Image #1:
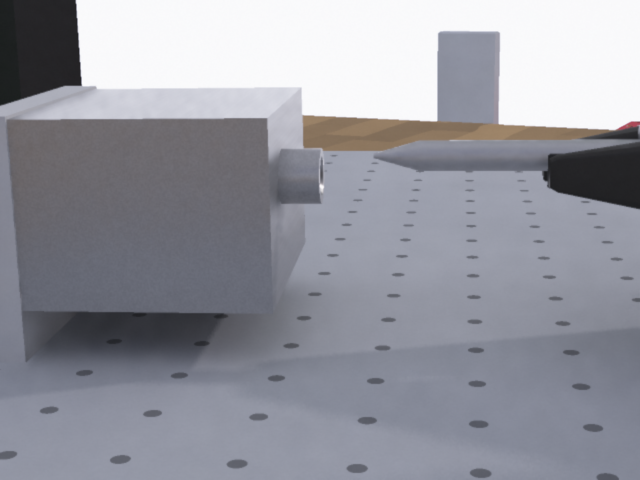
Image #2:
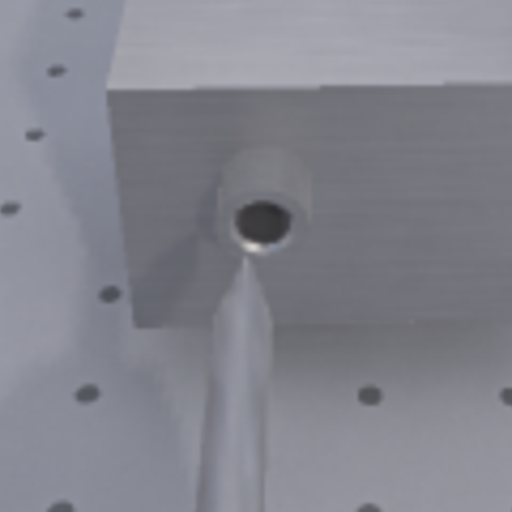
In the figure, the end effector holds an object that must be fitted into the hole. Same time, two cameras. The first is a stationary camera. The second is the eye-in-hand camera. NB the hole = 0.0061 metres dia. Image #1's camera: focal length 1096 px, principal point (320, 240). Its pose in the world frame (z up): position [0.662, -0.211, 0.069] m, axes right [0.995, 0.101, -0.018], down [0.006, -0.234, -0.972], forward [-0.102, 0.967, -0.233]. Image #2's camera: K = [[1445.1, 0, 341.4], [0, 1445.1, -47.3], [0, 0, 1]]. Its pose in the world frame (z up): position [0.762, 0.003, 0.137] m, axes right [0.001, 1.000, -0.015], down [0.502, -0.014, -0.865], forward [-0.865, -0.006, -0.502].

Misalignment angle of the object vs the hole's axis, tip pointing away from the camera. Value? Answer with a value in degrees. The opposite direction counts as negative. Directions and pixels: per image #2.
0

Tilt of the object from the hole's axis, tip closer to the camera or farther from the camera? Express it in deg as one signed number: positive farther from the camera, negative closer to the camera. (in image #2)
0

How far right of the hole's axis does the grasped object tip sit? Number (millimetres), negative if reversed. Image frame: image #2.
-1.4

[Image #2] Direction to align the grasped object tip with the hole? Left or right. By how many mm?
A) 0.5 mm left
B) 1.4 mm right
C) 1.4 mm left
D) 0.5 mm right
B

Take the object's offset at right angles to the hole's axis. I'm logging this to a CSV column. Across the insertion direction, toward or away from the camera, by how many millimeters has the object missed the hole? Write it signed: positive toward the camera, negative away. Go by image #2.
3.9
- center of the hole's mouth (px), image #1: (321, 176)
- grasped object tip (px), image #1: (373, 155)
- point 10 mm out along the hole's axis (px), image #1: (374, 176)
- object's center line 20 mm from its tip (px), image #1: (481, 155)
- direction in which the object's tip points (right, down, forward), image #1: [-1.00, 0.00, 0.10]
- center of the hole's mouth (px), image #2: (262, 227)
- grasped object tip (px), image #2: (247, 261)
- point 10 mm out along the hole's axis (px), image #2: (259, 292)
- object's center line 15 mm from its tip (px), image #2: (239, 372)
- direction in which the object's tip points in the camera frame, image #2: [-0.01, -0.50, 0.87]
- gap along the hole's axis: 9.8 mm
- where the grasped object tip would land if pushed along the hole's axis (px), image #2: (251, 198)
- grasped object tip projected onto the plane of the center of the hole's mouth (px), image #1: (320, 156)

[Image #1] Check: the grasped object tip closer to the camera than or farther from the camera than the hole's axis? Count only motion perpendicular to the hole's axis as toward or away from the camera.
closer

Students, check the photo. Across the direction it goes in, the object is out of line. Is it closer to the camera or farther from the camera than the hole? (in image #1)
Closer
